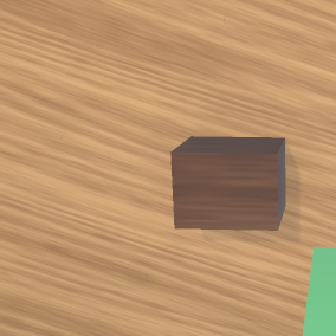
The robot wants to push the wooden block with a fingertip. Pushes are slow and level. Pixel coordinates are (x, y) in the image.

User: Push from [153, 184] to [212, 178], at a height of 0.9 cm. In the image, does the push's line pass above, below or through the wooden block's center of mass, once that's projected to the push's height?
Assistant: Through it

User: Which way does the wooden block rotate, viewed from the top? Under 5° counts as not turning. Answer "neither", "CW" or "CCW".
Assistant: neither
